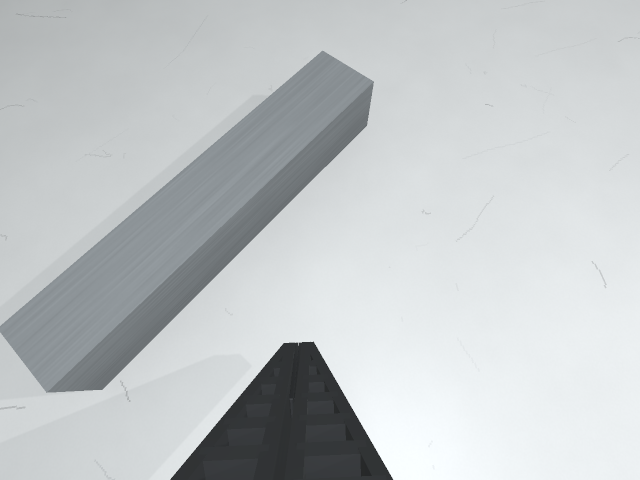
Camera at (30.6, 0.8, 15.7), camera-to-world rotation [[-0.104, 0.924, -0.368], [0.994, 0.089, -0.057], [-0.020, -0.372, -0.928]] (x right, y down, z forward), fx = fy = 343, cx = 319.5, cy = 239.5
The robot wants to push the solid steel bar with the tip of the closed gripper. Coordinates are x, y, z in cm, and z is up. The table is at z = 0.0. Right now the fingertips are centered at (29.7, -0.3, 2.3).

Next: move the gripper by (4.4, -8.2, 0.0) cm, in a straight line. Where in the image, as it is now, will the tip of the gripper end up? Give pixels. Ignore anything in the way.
(42, 460)

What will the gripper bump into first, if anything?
Nothing
